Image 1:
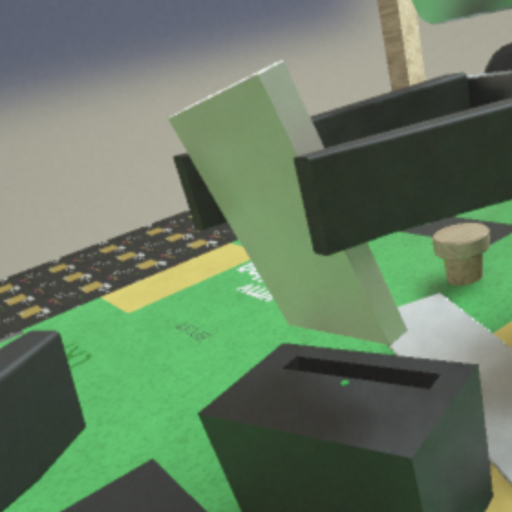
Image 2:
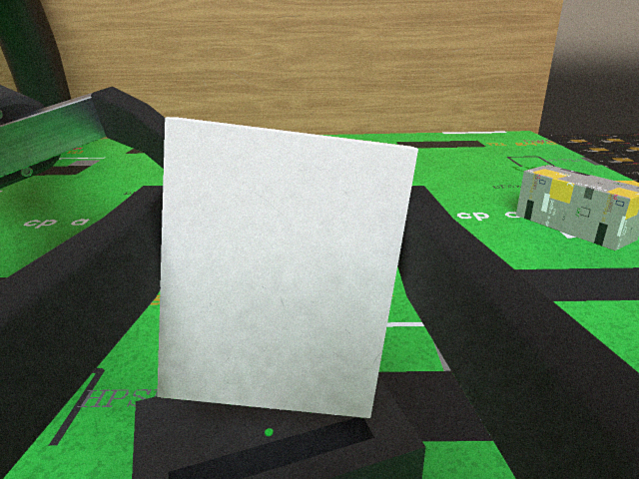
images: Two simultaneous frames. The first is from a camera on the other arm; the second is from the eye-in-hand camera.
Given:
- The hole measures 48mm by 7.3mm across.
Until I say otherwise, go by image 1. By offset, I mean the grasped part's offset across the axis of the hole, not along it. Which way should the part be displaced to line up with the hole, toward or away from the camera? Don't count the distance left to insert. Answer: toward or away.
away
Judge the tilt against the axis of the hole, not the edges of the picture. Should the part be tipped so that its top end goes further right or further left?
right
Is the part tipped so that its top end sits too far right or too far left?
left
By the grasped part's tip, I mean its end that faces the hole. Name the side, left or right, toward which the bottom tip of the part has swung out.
right
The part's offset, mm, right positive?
-1 mm
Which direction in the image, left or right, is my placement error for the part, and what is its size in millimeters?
Left, 1 mm
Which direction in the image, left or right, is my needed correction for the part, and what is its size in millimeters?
Right, 1 mm
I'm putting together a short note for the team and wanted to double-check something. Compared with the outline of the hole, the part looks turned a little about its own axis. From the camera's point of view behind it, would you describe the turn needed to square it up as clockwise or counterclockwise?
Counterclockwise
